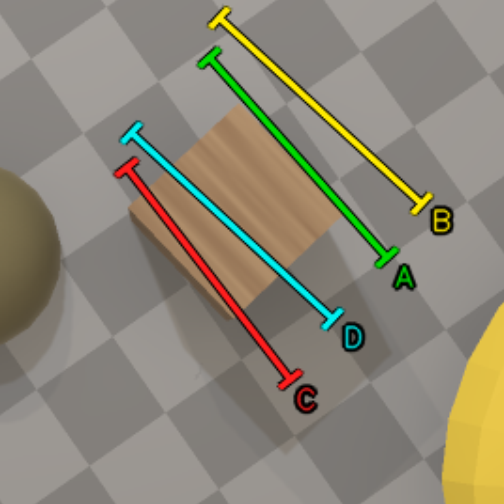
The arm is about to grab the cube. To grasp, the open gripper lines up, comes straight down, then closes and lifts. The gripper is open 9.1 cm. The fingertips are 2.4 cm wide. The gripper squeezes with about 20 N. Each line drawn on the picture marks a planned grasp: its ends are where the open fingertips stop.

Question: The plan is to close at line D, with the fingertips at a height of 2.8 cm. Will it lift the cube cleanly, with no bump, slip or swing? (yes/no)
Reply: yes
